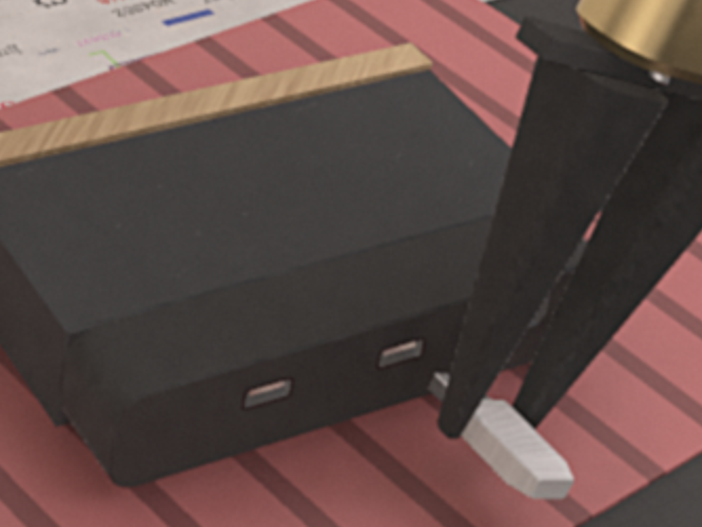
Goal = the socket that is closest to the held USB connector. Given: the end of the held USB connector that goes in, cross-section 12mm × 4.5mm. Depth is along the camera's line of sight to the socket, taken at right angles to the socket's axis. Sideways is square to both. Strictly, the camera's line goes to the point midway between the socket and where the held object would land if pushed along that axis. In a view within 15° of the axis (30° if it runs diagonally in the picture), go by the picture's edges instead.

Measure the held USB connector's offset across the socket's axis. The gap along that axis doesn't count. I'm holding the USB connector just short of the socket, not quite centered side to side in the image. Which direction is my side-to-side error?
Rightward.
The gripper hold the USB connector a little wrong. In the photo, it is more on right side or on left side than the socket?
Right side
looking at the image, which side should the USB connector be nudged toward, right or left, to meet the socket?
left
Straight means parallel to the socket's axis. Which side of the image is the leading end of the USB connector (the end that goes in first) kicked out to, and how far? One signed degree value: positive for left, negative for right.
2°
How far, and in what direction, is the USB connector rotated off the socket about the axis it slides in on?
24 degrees clockwise
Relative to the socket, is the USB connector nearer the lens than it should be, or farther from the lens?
Farther
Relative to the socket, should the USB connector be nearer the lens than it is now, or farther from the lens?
Nearer
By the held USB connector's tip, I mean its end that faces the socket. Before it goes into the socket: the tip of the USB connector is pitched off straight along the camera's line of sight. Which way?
Toward the lens
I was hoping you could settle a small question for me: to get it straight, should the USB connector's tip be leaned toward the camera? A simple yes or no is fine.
No
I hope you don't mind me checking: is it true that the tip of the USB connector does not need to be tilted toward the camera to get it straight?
Yes
